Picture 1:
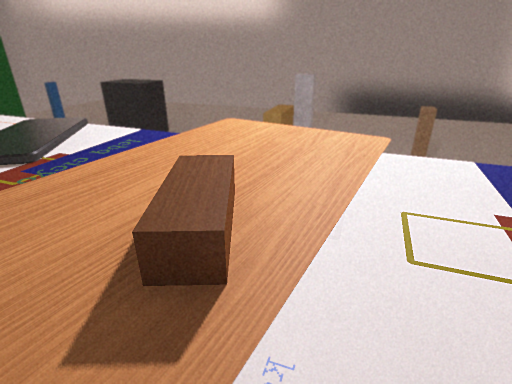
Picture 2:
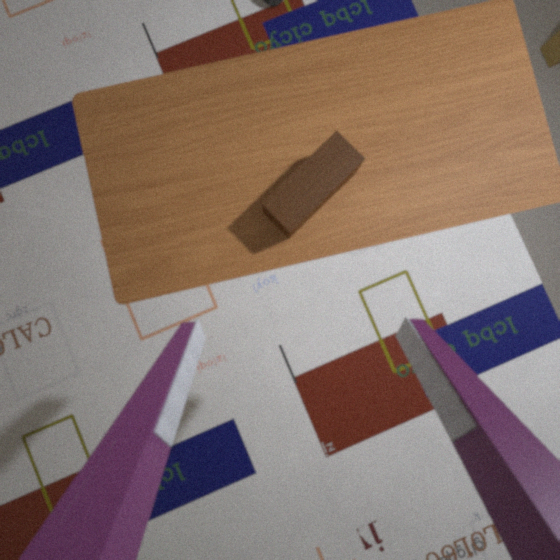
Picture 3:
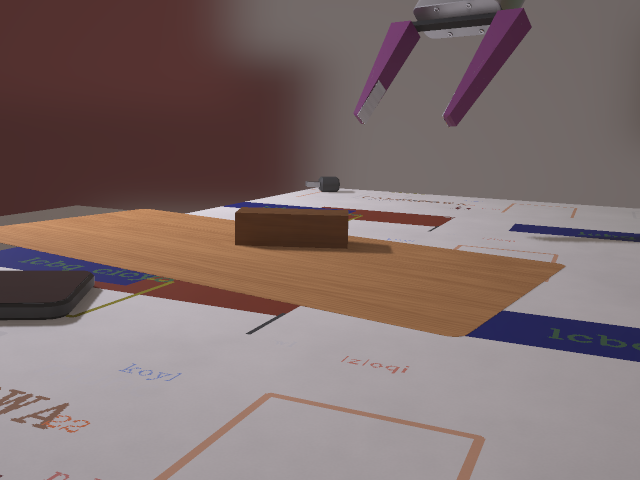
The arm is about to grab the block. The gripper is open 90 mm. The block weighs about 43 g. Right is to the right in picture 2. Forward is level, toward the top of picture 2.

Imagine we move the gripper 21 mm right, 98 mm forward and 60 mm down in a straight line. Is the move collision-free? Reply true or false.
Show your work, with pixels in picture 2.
Path of the gripper's tip: [301, 327] to [321, 180]
Height above the table: 97 mm to 37 mm
Nothing is in the way.
Answer: true
